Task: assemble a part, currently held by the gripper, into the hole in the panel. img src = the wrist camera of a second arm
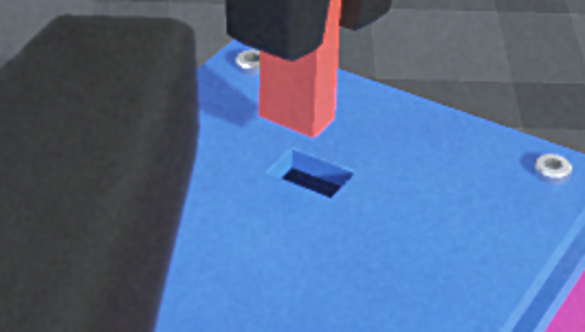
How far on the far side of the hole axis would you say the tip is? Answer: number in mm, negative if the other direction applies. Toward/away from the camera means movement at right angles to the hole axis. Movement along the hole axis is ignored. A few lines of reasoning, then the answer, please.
Tip at [296, 117], hole at [311, 172]
Gap along the axis ≈ 6.2 mm
Pushed straight in, it lands at [294, 162]
Its miss has a component of 9.4 px farther from the camera
Scale that way ≈ 5.28 px/mm
Offset = 9.4 / 5.28 = 1.8 mm
So: 1.8
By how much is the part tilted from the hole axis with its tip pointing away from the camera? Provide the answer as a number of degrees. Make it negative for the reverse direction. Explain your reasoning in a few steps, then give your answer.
Tip at [296, 117]
10 mm back along its center line: [299, 42]
If it were straight, that would be at [298, 42]
The difference has a component of 0.7 px closer to the camera
At about 4.81 px/mm, that's 0.7 / 4.81 = 0.1 mm
Its top leans asin(0.1 / 10) = 1° that way, so its tip points farther from the camera
So: 1
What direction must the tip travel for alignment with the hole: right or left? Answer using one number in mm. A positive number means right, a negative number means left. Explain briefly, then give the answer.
Tip at [296, 117], hole at [311, 172]
Gap along the axis ≈ 6.2 mm
Pushed straight in, it lands at [294, 162]
Its miss has a component of 16.9 px left
Scale that way ≈ 8.73 px/mm
Offset = 16.9 / 8.73 = 1.9 mm
So: 1.9
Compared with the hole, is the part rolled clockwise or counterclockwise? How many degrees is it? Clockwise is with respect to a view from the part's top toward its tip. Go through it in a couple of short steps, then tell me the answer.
Across its tip, its midline runs from [269, 106] to [323, 128]
Matched to the hole, that would run from [268, 107] to [324, 128]
So it's rolled about 1° clockwise
So: 1 degree clockwise
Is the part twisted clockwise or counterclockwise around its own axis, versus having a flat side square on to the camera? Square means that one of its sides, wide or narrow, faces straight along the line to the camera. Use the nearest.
clockwise
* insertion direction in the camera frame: [-0.03, 0.90, 0.43]
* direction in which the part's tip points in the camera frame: [-0.04, 0.90, 0.44]
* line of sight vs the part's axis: 54 degrees
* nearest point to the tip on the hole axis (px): [313, 127]
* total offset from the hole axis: 2.6 mm
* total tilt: 1 degree
